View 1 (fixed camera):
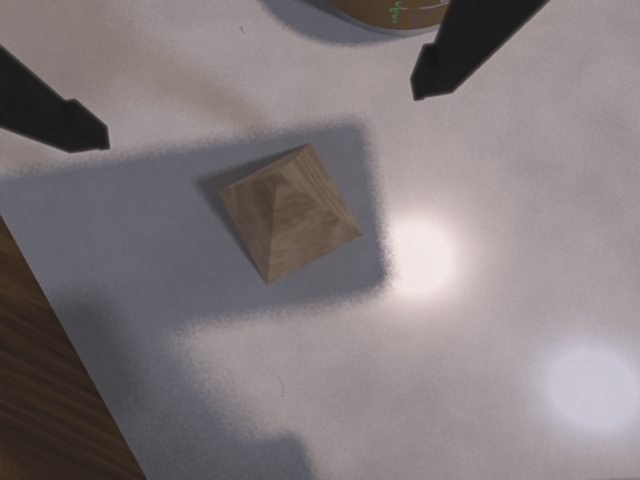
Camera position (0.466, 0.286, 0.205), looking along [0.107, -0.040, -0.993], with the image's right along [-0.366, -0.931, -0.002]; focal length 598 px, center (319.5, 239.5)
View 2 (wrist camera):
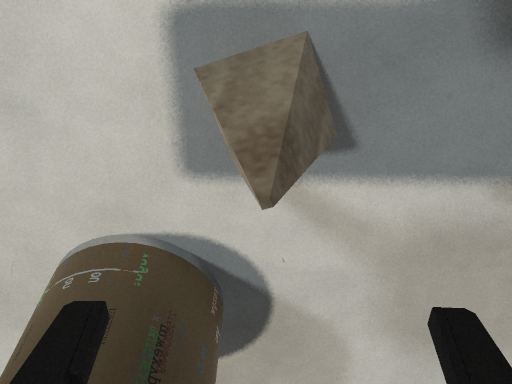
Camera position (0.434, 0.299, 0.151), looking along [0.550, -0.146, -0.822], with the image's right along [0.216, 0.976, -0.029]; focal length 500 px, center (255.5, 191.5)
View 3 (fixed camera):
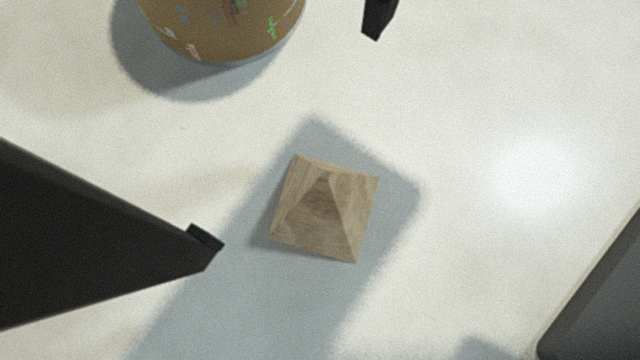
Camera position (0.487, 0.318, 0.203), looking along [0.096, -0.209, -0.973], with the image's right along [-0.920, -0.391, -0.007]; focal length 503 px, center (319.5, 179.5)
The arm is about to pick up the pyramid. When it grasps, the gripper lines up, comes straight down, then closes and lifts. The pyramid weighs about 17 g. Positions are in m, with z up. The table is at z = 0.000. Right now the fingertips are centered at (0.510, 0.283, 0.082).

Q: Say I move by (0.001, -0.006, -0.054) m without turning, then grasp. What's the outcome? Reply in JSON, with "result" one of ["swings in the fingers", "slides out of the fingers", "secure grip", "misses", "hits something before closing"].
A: {"result": "slides out of the fingers"}

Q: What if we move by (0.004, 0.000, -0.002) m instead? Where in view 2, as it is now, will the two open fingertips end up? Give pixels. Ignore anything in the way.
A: (119, 313) and (426, 319)

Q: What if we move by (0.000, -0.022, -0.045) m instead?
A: (80, 197) and (308, 200)

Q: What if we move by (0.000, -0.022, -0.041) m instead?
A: (75, 205) and (309, 208)
